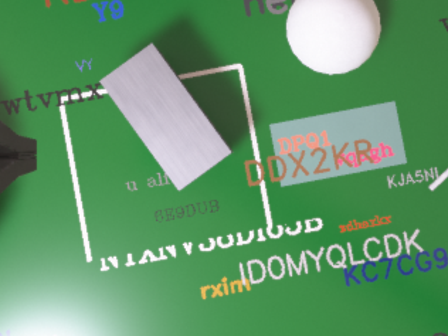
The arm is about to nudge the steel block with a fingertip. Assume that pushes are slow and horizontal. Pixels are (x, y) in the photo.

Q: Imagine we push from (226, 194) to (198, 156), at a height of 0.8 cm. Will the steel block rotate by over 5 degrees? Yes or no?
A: No

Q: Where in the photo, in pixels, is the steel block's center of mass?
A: (169, 117)

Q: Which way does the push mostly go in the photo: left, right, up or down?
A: up
